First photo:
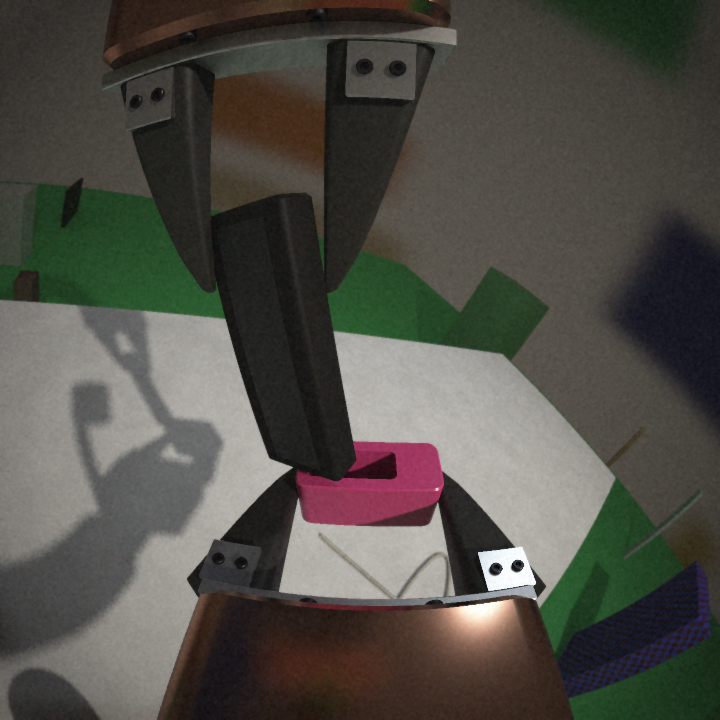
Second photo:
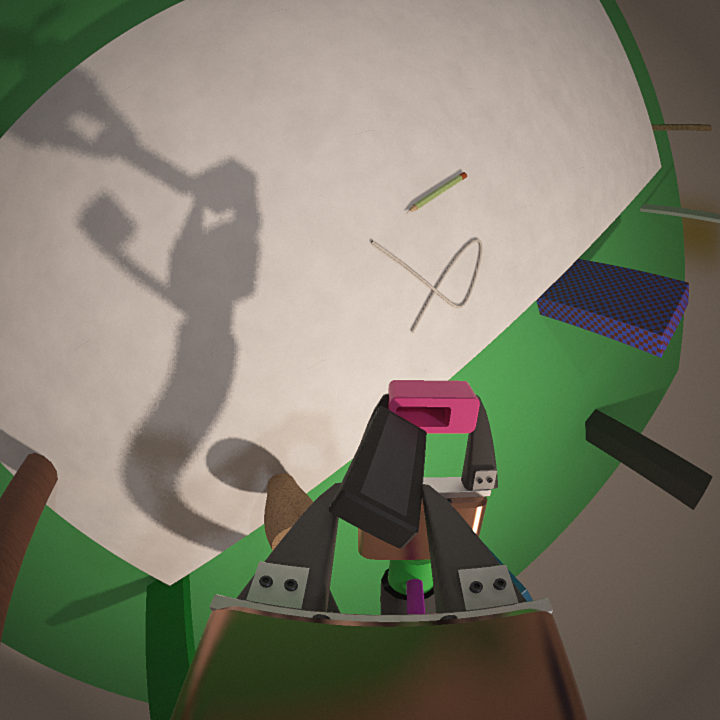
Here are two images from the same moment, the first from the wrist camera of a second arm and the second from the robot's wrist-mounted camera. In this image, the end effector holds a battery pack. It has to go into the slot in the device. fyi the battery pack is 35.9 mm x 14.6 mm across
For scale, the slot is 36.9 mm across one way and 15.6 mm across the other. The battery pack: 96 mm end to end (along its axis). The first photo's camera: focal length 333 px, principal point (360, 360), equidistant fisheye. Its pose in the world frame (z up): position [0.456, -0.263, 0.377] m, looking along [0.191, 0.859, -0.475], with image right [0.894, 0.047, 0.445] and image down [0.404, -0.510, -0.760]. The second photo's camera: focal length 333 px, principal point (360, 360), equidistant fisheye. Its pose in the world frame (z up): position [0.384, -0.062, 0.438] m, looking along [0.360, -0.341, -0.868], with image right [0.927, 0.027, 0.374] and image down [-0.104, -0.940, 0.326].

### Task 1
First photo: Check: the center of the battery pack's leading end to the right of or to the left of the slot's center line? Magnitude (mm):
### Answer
Left, 16.7 mm
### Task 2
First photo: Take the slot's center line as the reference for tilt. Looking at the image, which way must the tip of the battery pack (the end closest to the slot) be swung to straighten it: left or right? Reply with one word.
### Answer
left
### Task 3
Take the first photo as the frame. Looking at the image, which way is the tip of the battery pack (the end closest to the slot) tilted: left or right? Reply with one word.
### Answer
right
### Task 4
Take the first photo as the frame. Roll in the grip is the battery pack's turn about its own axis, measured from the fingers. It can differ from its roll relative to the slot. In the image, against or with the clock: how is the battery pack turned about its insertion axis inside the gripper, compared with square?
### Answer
with the clock
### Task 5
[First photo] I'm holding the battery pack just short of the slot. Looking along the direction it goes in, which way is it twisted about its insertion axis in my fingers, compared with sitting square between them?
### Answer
Clockwise
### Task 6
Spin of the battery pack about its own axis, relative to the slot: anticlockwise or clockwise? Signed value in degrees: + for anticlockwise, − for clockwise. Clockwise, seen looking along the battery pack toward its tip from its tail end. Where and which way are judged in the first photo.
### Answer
-27
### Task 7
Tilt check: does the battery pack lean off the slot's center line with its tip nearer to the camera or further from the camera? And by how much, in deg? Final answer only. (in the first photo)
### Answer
Nearer, 8°
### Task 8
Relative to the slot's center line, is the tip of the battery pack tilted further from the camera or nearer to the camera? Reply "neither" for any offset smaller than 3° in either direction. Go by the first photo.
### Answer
Nearer
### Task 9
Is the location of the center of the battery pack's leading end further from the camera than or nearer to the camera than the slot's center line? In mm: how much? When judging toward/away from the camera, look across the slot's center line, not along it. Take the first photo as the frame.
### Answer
Nearer, 2.4 mm
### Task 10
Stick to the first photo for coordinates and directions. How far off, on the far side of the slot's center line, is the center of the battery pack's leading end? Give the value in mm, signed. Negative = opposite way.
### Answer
-2.4
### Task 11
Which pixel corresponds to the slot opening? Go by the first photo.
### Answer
(352, 463)
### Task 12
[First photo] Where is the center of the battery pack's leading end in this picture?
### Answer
(311, 461)
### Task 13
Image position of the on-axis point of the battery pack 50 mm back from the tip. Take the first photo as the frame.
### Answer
(281, 345)
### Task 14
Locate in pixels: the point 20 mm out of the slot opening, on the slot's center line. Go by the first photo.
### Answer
(353, 429)
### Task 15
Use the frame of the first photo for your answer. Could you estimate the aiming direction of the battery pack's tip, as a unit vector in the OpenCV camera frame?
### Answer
[0.13, 0.91, 0.40]
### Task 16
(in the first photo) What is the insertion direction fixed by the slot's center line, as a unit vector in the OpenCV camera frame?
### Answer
[-0.03, 0.86, 0.51]
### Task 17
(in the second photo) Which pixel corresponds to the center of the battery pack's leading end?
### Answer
(398, 426)
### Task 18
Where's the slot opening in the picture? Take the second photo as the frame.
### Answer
(423, 417)
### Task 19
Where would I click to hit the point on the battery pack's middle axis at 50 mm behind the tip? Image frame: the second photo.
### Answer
(388, 465)
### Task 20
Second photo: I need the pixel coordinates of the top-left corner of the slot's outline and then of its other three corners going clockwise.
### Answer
(396, 406), (451, 406), (448, 427), (395, 426)
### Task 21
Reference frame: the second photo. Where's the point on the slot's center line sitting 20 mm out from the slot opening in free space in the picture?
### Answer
(427, 433)
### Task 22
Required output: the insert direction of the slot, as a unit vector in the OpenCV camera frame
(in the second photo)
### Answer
[0.05, -0.34, 0.94]
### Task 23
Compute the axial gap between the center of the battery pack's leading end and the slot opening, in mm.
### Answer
5.2 mm
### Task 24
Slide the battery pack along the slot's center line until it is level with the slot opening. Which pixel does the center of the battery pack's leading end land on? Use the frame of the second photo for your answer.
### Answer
(398, 422)
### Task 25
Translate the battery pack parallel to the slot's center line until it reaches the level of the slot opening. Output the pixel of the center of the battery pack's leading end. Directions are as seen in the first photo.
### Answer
(312, 469)
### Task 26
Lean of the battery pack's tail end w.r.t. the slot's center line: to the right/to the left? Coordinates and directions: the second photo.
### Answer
Left
